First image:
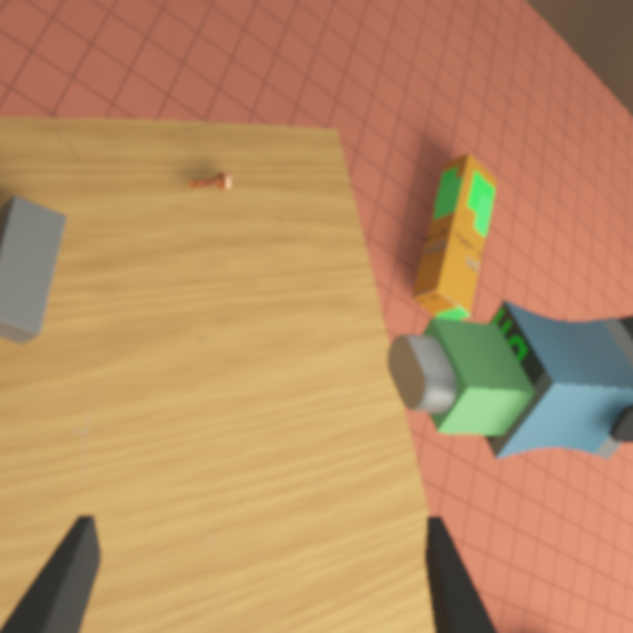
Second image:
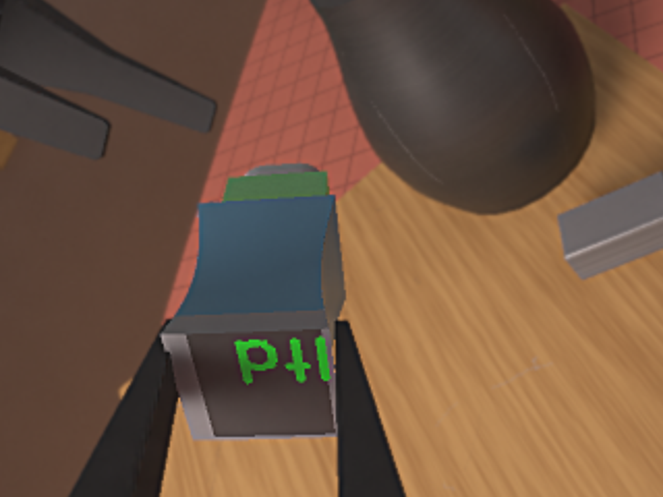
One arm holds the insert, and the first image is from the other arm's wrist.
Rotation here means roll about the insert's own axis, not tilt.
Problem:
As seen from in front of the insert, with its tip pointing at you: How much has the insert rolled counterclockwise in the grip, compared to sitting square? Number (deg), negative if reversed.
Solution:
-5
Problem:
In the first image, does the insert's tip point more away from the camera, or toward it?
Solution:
toward
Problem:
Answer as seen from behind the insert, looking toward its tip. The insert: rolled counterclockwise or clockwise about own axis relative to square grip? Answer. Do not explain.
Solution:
counterclockwise
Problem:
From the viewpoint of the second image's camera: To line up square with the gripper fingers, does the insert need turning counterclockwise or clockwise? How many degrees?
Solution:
5° clockwise
